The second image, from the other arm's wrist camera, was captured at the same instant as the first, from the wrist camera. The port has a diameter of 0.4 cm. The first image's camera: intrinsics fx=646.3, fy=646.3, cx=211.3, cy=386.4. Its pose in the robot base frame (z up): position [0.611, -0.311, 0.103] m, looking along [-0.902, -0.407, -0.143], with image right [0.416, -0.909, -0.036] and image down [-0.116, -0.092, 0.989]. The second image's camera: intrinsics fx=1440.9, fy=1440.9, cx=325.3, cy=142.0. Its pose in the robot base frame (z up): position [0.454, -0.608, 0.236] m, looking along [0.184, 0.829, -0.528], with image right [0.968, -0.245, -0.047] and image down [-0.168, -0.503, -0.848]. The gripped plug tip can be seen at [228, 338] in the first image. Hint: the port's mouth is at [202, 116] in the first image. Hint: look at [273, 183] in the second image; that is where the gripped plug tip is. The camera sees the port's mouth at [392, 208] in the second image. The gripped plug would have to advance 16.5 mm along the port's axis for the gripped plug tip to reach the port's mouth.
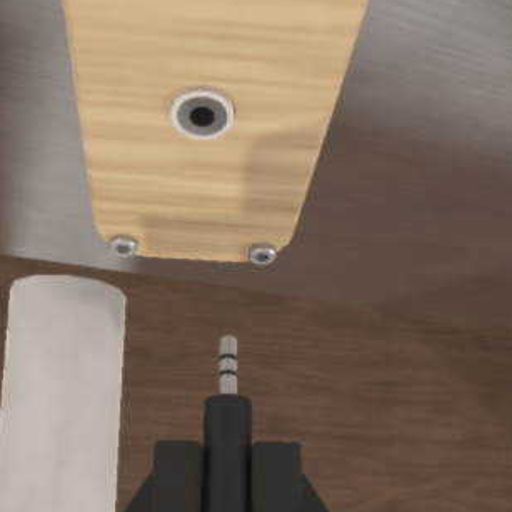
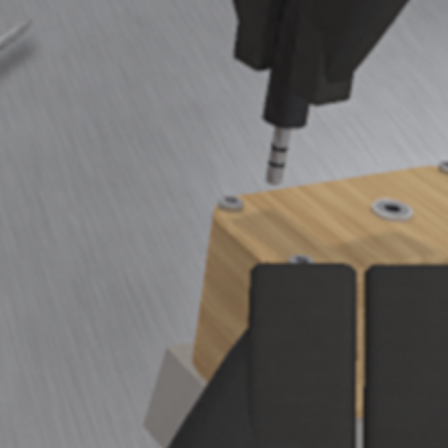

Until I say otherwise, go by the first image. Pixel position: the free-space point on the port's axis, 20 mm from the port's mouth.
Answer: [199, 225]

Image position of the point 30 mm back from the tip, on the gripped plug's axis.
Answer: [227, 483]

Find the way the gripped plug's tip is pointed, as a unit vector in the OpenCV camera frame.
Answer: [0.02, -0.91, 0.40]

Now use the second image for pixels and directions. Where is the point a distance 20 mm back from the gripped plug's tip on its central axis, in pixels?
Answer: [289, 92]

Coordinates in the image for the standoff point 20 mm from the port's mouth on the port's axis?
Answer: [408, 129]

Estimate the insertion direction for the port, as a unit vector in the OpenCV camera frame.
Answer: [-0.16, 0.90, 0.40]

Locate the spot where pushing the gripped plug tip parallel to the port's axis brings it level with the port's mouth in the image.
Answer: [261, 253]

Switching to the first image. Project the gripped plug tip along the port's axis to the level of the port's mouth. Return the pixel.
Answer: [228, 269]

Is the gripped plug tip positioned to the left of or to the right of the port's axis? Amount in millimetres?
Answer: right, 5 mm

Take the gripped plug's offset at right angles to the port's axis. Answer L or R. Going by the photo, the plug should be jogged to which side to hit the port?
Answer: L

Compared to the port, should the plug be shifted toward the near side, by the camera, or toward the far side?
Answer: Toward the near side, 42 mm.
